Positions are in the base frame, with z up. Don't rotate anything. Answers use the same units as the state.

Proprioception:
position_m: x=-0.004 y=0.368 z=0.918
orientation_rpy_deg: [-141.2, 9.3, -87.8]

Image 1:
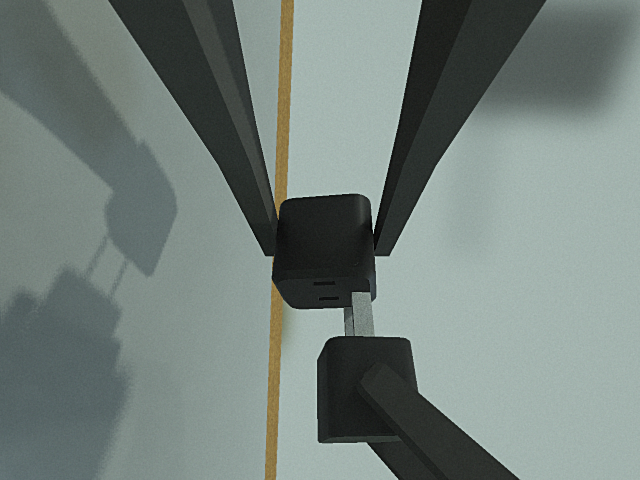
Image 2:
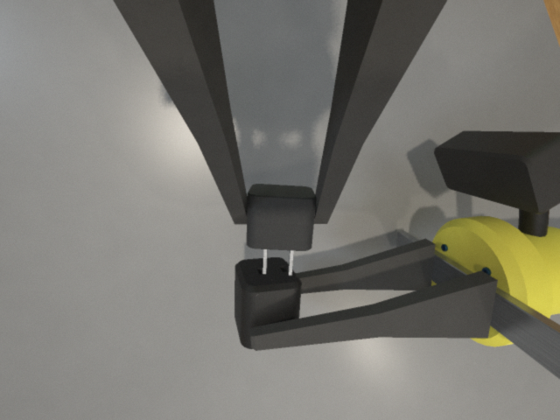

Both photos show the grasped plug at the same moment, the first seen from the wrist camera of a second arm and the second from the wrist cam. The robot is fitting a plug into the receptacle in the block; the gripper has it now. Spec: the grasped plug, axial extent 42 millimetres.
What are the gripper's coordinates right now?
x=-0.004 y=0.368 z=0.918

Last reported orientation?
[-141.2, 9.3, -87.8]

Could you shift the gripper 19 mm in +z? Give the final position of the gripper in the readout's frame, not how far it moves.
x=-0.004 y=0.368 z=0.937
